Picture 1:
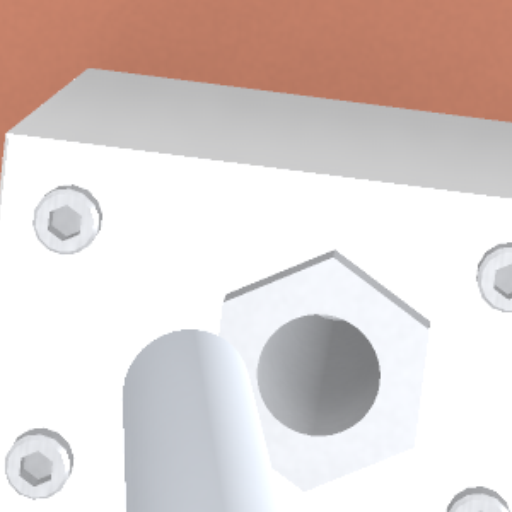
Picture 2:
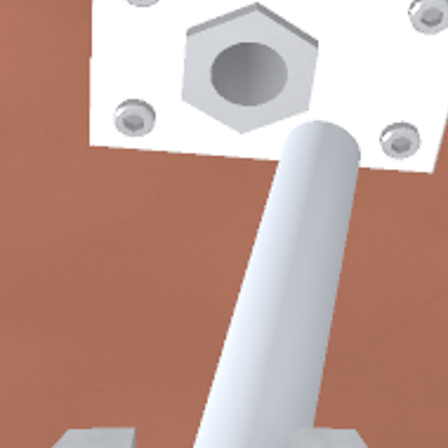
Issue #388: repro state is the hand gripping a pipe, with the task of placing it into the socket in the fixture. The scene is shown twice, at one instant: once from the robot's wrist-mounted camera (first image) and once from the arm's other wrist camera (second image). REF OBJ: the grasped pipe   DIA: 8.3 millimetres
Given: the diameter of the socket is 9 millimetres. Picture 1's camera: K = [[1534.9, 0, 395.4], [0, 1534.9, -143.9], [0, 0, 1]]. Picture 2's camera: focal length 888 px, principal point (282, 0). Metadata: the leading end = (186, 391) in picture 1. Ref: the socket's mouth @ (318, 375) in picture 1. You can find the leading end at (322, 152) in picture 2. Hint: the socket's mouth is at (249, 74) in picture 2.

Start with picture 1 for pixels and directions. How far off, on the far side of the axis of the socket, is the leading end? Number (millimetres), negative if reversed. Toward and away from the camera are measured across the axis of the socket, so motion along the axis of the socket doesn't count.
0
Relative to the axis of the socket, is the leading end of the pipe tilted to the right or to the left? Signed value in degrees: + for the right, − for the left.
-11.7
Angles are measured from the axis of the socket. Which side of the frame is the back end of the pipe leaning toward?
Right
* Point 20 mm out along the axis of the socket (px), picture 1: (293, 502)
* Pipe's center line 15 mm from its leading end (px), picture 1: (200, 494)
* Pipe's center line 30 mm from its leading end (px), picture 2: (265, 392)
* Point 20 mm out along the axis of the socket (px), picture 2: (247, 192)
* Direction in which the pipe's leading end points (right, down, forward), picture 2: [0.19, -0.48, 0.86]
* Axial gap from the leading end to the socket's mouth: 11 mm
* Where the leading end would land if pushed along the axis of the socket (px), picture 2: (316, 94)
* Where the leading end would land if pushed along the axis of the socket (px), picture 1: (210, 334)
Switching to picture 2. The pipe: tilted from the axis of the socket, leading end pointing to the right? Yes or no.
Yes
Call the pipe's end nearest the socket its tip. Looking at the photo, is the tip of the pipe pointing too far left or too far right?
It's pointing too far right.
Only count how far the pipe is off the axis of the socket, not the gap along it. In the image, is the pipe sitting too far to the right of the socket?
Yes
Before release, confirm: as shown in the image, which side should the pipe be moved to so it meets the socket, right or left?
Left
